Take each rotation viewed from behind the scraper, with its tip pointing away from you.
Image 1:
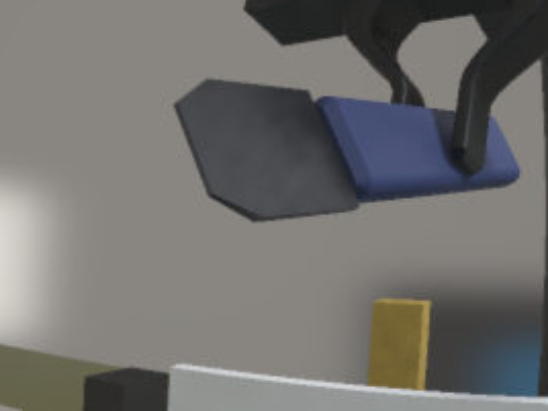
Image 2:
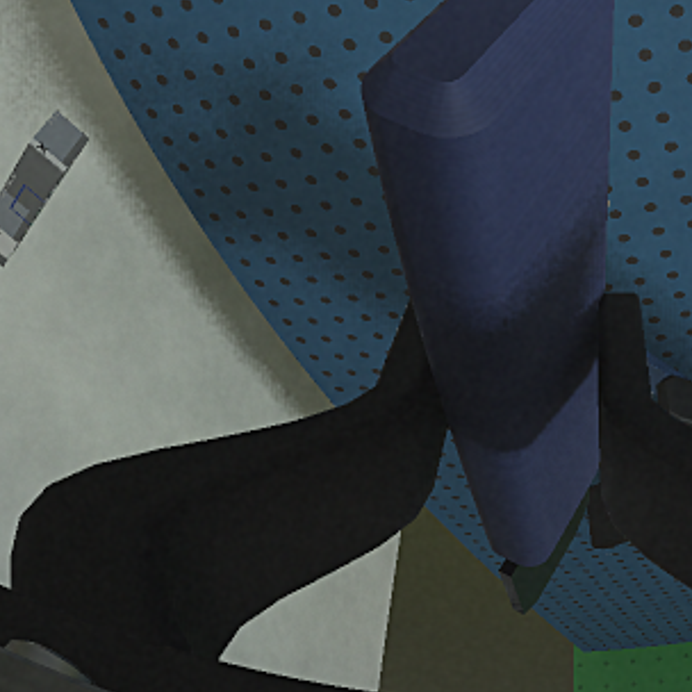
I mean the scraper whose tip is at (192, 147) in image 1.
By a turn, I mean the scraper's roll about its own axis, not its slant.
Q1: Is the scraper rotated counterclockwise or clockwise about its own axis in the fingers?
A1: clockwise
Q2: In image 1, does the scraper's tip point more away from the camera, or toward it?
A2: toward
